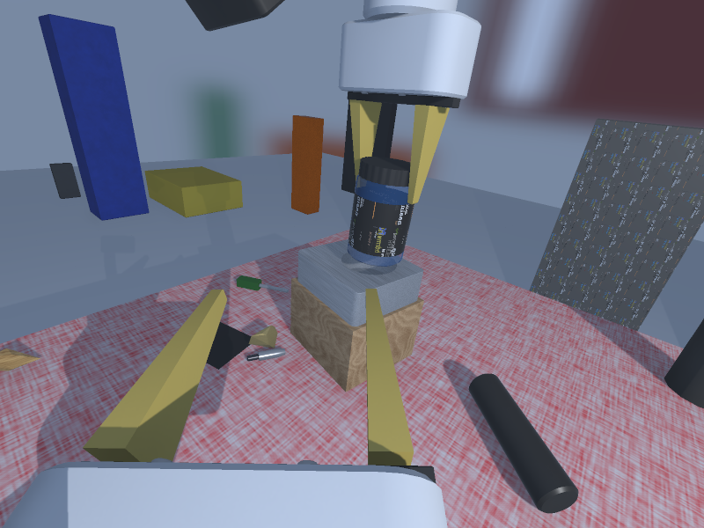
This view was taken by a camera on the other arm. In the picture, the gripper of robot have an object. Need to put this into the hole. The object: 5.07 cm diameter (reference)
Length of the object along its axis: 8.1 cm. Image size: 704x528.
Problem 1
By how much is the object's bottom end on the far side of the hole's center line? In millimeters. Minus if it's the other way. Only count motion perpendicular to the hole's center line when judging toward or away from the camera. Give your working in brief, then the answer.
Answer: Leading end at (374, 254), hole at (369, 261)
Gap along the axis ≈ 12.0 mm
Pushed straight in, it lands at (372, 265)
Its miss has a component of 3.9 px towards the camera
Scale that way ≈ 0.46 px/mm
Offset = 3.9 / 0.46 = 8.5 mm
Answer: -8.5
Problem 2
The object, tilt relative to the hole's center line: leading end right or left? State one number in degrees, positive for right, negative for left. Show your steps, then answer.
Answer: Leading end at (374, 254)
50 mm back along its center line: (383, 201)
If it were straight, that would be at (382, 200)
The difference has a component of 1.9 px right
At about 1.19 px/mm, that's 1.9 / 1.19 = 1.6 mm
Its top leans asin(1.6 / 50) = 2° that way, so its leading end points left
Answer: -2
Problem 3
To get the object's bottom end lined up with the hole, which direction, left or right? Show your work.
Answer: Leading end at (374, 254), hole at (369, 261)
Gap along the axis ≈ 12.0 mm
Pushed straight in, it lands at (372, 265)
Its miss has a component of 4.4 px right
Scale that way ≈ 1.07 px/mm
Offset = 4.4 / 1.07 = 4.1 mm
Answer: Left
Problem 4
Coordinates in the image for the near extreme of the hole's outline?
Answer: (367, 274)
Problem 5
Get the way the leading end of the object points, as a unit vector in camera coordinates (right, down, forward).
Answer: [-0.12, 0.88, 0.47]
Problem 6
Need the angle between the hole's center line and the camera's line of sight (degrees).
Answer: 65
